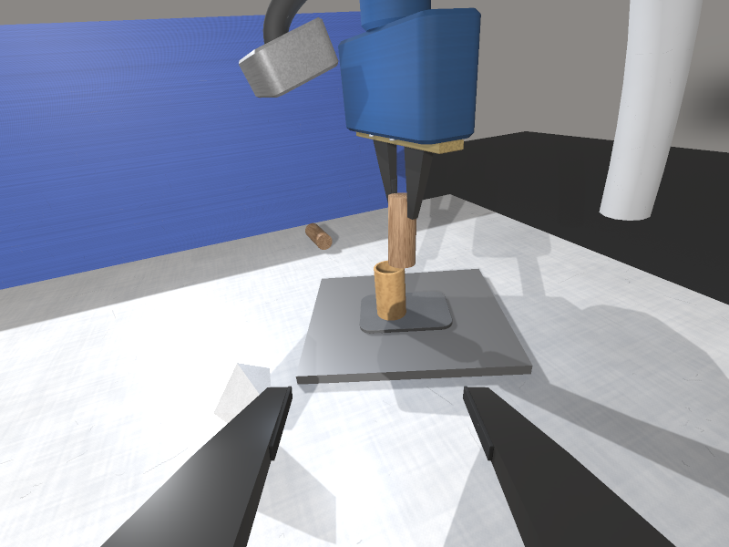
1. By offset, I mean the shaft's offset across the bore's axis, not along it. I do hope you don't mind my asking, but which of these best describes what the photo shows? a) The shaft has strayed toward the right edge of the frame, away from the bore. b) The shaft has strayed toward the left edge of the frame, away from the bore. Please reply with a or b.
a

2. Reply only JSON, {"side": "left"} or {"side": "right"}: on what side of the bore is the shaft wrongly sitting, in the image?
{"side": "right"}

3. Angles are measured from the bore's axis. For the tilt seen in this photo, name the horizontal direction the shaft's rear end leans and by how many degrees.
Right, 3°

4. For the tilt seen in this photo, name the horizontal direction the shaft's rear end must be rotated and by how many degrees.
Left, 3°

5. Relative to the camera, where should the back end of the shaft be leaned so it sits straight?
Toward the camera

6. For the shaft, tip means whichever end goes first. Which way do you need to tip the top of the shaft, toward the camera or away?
toward

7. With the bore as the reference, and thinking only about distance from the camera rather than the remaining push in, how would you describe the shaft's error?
Closer to the camera than the target

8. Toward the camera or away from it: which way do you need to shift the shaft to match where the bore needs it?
Away

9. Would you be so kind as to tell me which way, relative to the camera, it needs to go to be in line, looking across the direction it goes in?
Away from the camera
